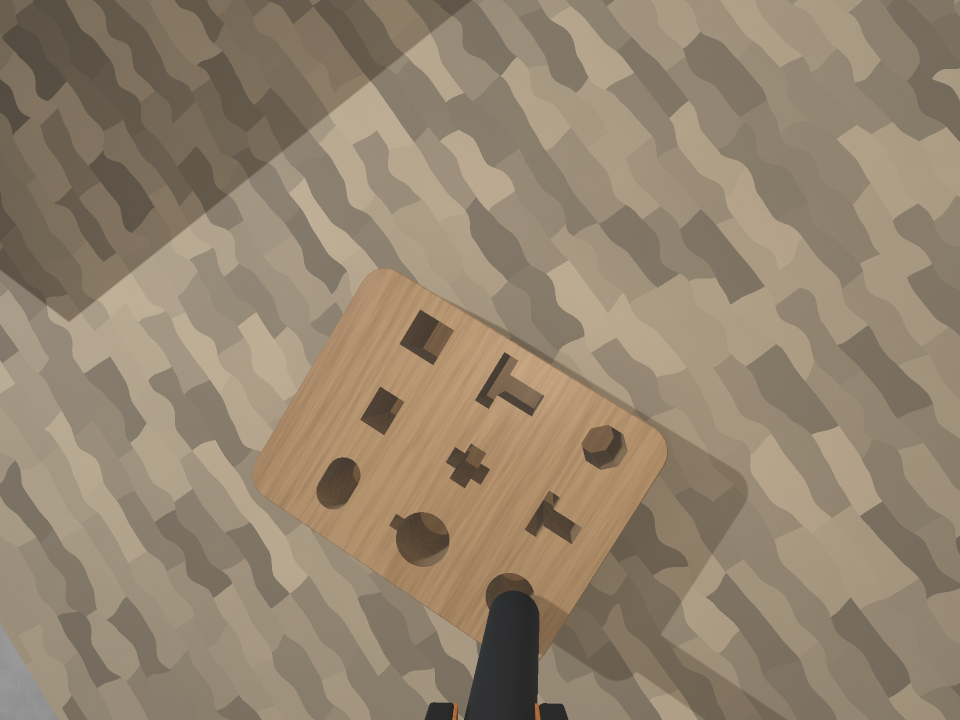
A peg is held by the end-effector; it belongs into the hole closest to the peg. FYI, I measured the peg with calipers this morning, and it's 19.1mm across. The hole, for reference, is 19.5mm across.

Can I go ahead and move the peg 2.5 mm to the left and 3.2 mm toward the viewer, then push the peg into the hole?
Yes. It's already straight, so go ahead.
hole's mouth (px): [510, 597]
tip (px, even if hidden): [514, 613]
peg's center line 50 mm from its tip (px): [505, 686]
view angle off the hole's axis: 22 degrees
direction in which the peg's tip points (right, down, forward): [0.12, 0.02, 0.99]
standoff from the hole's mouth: 6.3 mm
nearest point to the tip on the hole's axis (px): [509, 604]
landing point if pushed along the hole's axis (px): [515, 607]
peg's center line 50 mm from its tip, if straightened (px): [505, 686]
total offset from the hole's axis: 4.1 mm
